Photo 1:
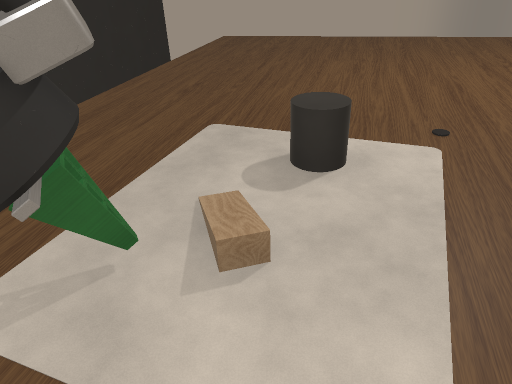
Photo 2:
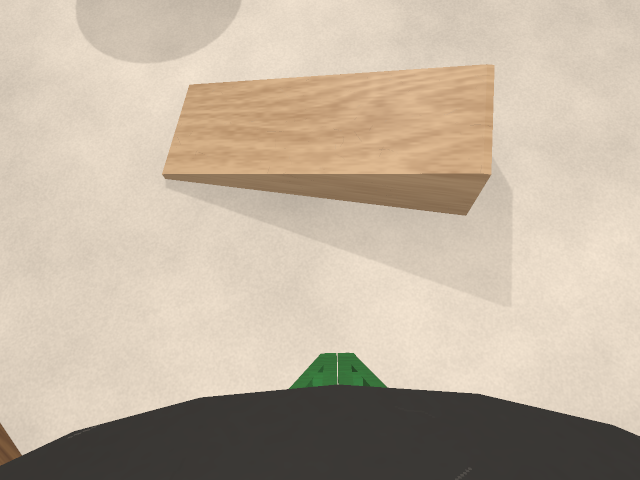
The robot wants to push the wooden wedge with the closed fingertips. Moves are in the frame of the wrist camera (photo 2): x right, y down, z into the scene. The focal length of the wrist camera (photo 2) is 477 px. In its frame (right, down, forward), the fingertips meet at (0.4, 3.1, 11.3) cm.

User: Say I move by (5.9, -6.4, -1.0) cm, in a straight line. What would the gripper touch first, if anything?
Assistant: Nothing

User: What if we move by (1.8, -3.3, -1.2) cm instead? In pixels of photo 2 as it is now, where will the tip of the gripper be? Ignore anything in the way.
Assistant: (425, 230)

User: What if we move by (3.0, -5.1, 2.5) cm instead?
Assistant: (436, 172)

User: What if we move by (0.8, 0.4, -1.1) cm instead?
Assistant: (376, 403)

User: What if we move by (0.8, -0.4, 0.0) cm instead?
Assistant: (369, 356)

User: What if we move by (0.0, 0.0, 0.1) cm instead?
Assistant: (337, 371)
